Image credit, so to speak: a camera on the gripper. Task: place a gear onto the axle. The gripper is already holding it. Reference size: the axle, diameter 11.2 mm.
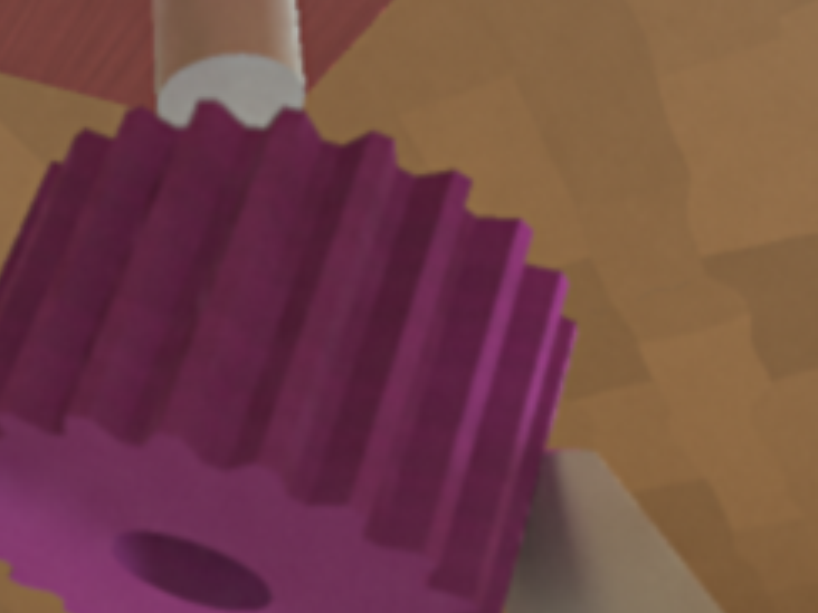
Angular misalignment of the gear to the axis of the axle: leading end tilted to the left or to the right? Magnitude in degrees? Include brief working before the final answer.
Leading end at (293, 284)
20 mm back along its center line: (208, 521)
If it were straight, that would be at (316, 538)
The difference has a component of 106.0 px to the left
At about 14.87 px/mm, that's 106.0 / 14.87 = 7.1 mm
Its rear end leans asin(7.1 / 20) = 21° that way, so its leading end points to the right
Answer: Right, 21°
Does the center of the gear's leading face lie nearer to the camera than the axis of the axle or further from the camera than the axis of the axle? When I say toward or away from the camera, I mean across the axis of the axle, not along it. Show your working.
Leading end at (293, 284), axle at (230, 102)
Gap along the axis ≈ 14.8 mm
Pushed straight on, it lands at (278, 120)
Its miss has a component of 24.0 px further from the camera
Scale that way ≈ 7.93 px/mm
Offset = 24.0 / 7.93 = 3.0 mm
Answer: Further
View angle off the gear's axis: 58°
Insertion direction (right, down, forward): [0.00, -0.90, 0.44]
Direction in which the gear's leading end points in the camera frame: [0.36, -0.85, 0.39]
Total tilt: 21°
